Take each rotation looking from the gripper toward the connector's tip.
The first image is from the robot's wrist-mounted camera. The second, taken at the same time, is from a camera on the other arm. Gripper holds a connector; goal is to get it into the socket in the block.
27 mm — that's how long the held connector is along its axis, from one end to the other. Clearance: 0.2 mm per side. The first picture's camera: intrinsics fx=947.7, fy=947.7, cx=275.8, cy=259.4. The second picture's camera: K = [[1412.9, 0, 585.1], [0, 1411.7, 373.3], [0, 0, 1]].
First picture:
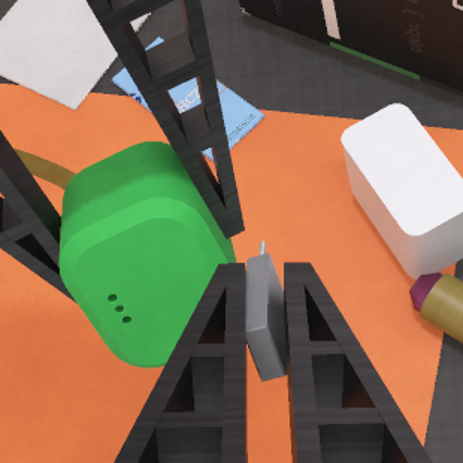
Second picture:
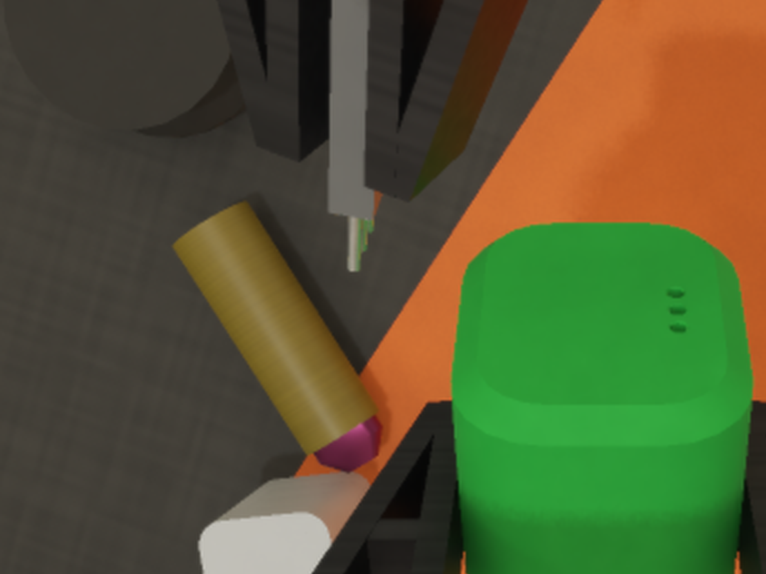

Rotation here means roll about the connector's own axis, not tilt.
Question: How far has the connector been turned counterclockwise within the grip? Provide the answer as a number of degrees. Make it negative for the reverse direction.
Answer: 17
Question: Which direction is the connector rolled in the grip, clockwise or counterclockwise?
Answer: Counterclockwise
